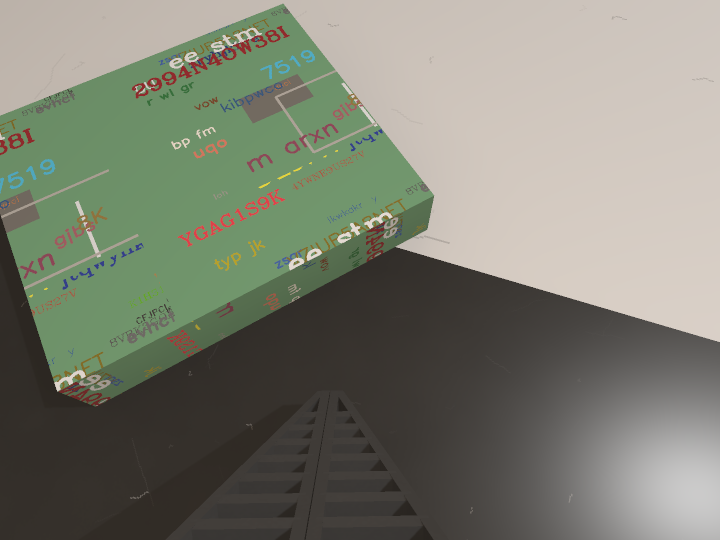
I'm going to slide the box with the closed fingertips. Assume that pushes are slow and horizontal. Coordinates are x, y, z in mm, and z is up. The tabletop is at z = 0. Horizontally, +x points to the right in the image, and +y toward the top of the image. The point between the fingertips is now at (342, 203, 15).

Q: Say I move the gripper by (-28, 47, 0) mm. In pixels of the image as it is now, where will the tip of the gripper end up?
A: (244, 253)

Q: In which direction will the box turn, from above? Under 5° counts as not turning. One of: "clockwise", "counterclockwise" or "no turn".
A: no turn

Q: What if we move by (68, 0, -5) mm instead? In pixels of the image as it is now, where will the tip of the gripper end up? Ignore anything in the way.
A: (573, 407)
